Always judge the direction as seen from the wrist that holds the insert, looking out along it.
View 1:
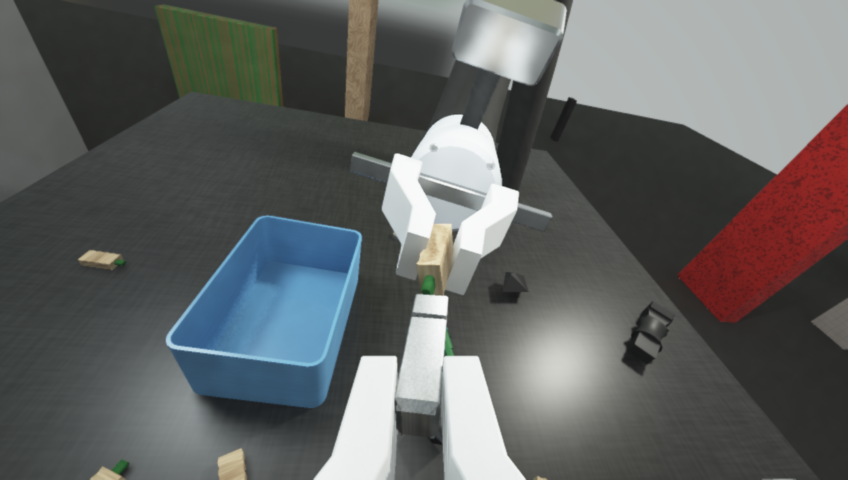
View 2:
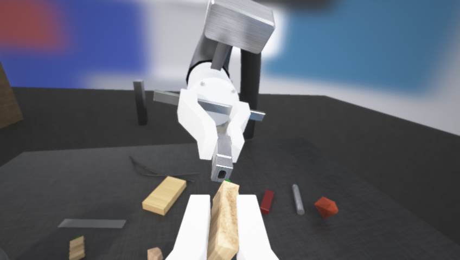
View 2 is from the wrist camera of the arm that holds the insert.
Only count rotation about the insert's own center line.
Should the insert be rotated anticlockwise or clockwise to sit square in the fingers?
anticlockwise
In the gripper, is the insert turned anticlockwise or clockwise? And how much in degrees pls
clockwise, 22 deg
